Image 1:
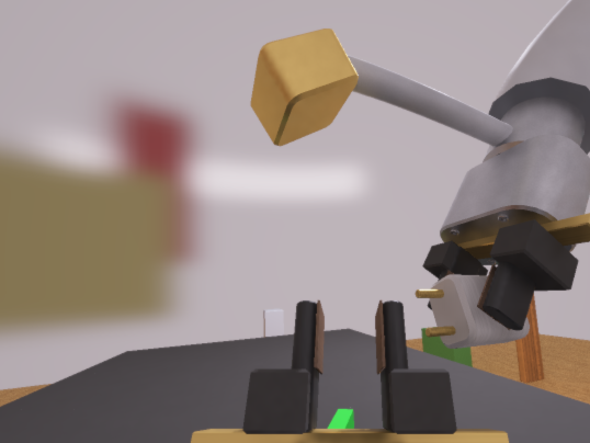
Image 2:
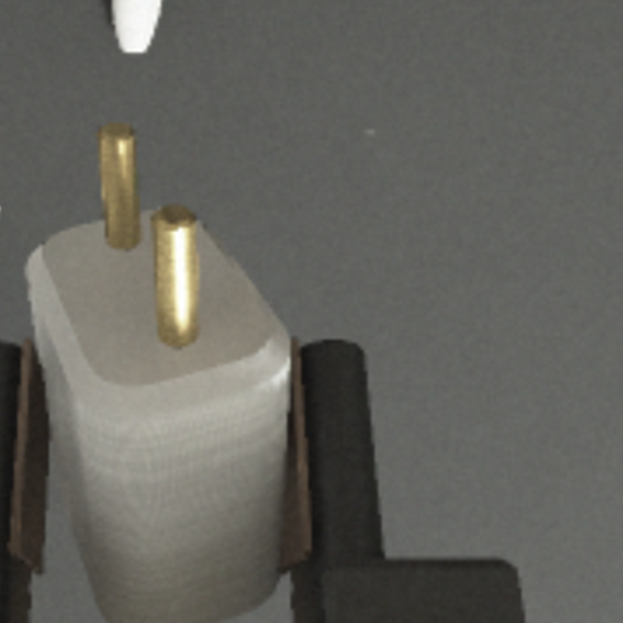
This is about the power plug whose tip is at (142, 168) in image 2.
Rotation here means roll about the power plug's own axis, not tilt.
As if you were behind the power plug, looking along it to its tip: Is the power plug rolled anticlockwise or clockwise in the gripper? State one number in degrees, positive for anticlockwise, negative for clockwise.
-20

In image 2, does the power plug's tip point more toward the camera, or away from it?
toward

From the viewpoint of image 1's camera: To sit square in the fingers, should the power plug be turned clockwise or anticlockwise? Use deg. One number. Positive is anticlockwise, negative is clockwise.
-20

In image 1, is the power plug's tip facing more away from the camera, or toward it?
toward
